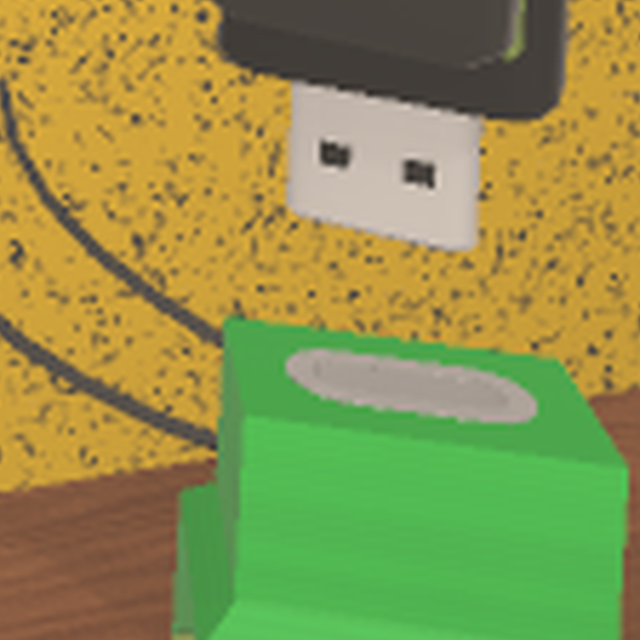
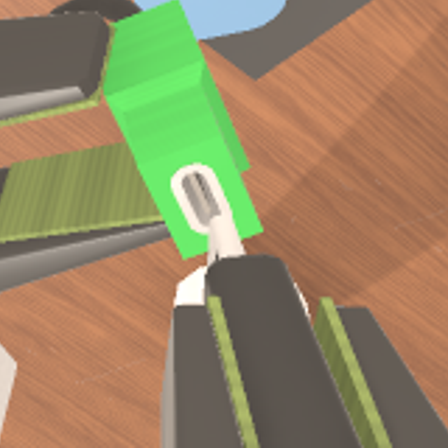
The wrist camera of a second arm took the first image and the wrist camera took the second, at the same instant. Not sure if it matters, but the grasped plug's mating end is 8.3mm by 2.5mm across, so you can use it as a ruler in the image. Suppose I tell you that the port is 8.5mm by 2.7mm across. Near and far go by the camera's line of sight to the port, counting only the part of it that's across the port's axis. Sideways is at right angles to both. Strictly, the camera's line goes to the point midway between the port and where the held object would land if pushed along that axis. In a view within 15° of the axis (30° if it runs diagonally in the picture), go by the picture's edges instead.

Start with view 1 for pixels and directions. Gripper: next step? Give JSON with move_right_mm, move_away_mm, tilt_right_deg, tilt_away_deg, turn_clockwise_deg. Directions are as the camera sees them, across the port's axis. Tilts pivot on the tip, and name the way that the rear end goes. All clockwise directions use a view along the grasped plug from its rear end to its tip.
{"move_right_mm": 1.7, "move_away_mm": -0.1, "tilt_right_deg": 0, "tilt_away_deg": 0, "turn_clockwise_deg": -20}

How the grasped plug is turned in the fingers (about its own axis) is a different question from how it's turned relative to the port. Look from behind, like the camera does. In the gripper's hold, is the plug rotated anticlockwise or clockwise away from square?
It's rotated anticlockwise by 5 degrees.

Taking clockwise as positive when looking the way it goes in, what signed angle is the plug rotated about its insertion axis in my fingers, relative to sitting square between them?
-5°
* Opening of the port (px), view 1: x=409, y=385
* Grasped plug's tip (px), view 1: x=378, y=227
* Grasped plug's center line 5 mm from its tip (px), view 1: x=383, y=119
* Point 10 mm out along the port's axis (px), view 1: x=422, y=168
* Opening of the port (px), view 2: x=201, y=199
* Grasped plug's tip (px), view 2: x=219, y=242
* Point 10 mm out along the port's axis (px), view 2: x=229, y=282
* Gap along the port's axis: 0.0069 m
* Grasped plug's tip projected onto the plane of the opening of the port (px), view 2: x=200, y=187
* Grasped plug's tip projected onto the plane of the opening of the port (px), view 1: x=369, y=376

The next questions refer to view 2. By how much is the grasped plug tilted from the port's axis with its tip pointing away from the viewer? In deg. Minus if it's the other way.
0
